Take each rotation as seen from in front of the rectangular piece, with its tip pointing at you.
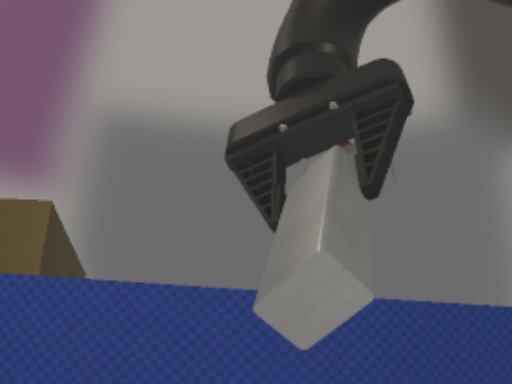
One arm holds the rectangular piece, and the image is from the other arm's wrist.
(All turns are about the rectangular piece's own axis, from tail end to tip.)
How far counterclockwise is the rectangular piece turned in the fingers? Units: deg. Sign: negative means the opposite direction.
20
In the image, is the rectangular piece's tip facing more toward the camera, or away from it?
toward
